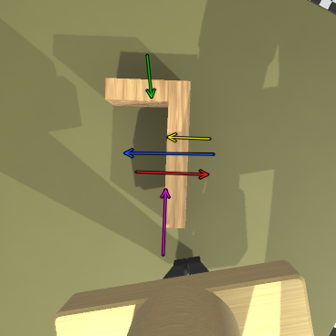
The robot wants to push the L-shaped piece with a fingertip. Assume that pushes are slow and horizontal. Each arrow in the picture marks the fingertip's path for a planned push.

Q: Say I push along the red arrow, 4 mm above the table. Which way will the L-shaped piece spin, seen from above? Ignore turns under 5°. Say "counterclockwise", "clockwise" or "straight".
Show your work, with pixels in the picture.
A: The push goes from (136, 171) to (207, 174).
In the picture, it goes mostly right.
The center of mass is at (166, 136).
The push's line passes below the center of mass.
Pushing right, below the center of mass, turns it counterclockwise.
Answer: counterclockwise
